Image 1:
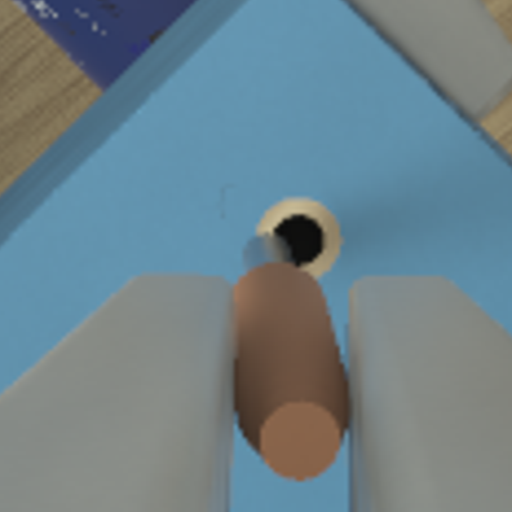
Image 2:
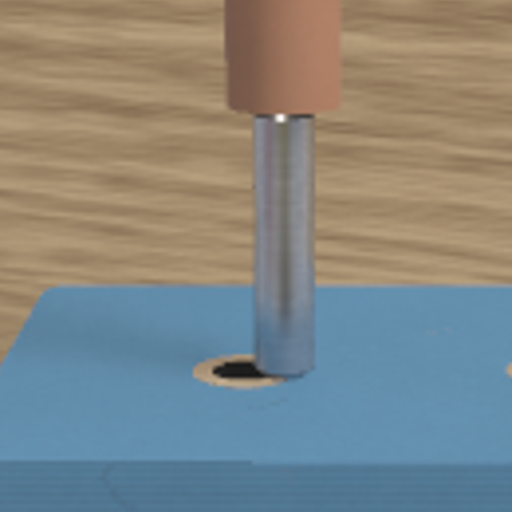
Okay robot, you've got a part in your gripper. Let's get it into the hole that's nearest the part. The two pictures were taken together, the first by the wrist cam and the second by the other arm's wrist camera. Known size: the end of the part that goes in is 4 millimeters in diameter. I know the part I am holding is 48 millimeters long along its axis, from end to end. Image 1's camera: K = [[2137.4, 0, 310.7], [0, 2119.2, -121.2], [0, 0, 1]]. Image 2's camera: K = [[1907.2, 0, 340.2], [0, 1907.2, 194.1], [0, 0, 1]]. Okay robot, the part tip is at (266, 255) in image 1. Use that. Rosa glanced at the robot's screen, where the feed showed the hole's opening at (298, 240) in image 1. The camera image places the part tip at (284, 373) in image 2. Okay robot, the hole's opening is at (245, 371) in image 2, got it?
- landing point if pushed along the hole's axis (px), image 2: (284, 375)
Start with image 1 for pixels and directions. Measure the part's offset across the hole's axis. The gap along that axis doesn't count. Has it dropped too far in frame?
Yes
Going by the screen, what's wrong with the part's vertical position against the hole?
It's low
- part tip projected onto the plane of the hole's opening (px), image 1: (266, 254)
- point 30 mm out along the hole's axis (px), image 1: (323, 338)
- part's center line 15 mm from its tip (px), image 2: (283, 151)
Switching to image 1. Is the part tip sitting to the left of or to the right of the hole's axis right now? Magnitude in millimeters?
left, 3 mm
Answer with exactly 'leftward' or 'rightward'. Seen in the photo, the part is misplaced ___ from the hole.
leftward
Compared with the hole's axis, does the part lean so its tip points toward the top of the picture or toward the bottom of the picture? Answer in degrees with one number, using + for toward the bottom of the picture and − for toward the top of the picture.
0
